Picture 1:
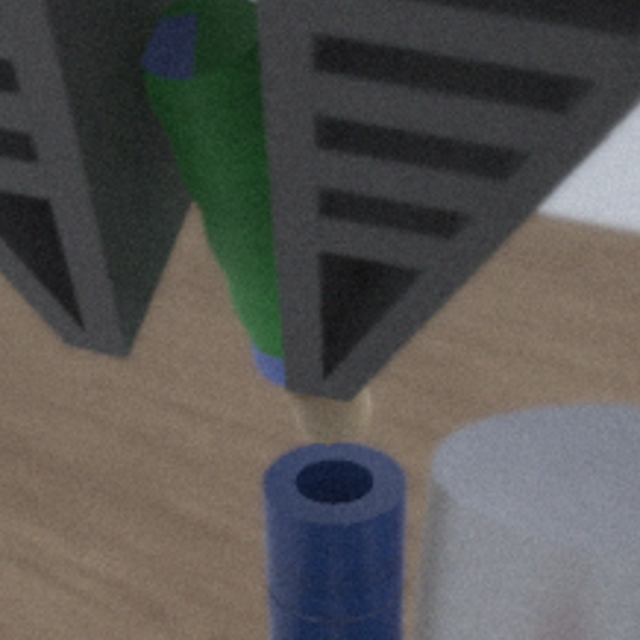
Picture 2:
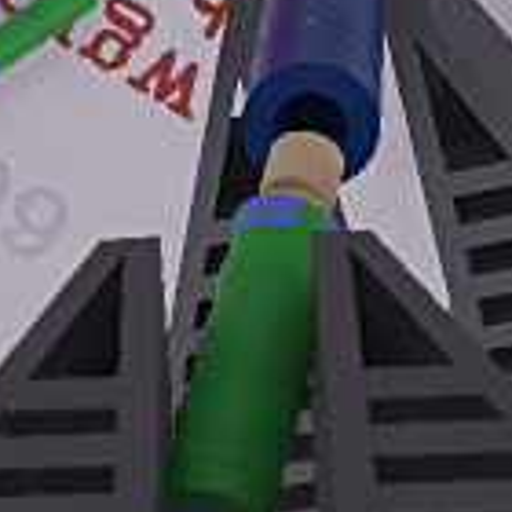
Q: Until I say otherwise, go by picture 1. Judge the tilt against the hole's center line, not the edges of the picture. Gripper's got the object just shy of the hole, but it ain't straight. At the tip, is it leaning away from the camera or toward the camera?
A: Away

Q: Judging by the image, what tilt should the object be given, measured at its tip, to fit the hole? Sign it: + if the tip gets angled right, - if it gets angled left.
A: -13°
